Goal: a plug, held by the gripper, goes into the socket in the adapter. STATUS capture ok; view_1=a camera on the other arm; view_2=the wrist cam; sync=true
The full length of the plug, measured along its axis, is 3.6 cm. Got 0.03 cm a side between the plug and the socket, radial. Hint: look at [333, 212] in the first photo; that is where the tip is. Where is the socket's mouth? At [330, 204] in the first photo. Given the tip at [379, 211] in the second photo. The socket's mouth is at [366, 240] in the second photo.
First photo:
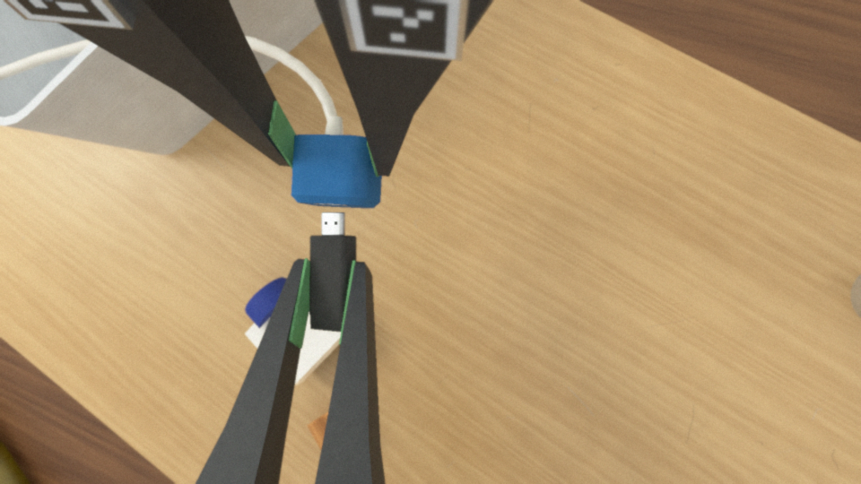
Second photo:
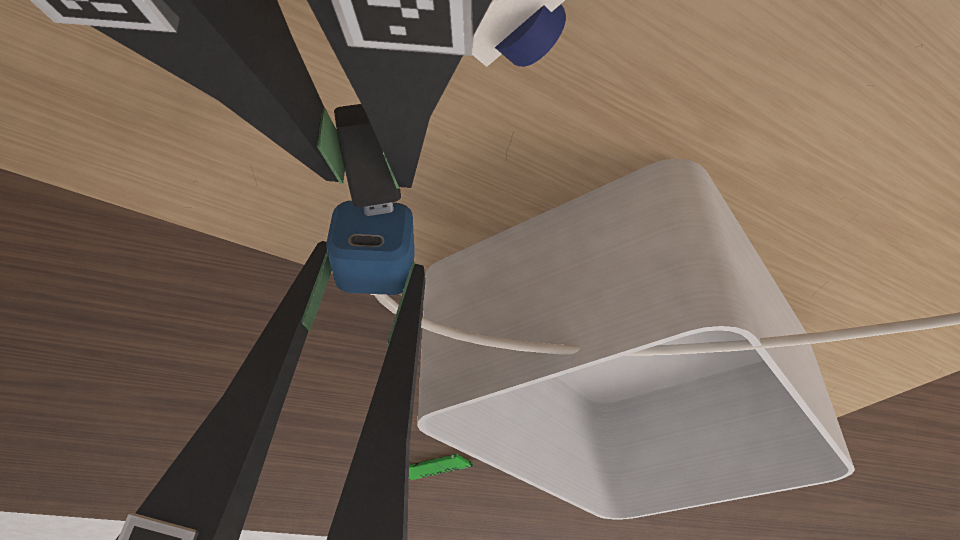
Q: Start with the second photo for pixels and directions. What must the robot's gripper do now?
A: Swing the plug's rear end 2° to the right, pivoting on its tip. Twist it 14° clockwise, as seen from its rear end. Move the plug 5 mm to the left and 8 mm toward the viewer. Then guide it straight in.

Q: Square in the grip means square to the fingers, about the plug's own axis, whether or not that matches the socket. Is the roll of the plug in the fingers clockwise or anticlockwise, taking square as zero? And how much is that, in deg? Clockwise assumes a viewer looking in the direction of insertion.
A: Anticlockwise, 17°
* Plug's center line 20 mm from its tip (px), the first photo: [332, 277]
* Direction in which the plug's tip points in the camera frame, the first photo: [0.01, -1.00, -0.01]
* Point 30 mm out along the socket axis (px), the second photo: [354, 165]
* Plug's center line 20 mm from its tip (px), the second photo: [370, 161]
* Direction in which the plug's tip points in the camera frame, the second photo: [-0.01, 0.58, 0.81]
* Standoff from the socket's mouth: 2 mm
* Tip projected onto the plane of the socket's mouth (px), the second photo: [379, 215]
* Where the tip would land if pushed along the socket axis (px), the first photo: [333, 206]

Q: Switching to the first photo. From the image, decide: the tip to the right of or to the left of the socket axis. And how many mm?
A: Right, 1 mm
